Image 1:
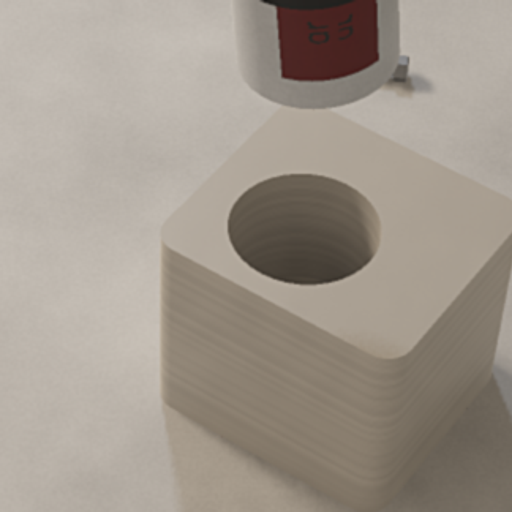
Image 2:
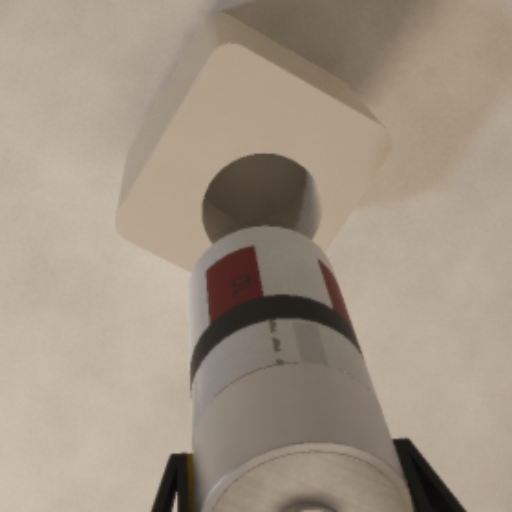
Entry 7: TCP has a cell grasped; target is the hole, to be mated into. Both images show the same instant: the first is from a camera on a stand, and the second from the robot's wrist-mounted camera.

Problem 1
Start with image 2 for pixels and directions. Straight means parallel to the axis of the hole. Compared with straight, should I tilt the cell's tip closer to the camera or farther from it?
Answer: Farther from the camera.

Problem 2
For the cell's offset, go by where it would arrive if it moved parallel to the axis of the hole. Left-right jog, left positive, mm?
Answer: -5 mm
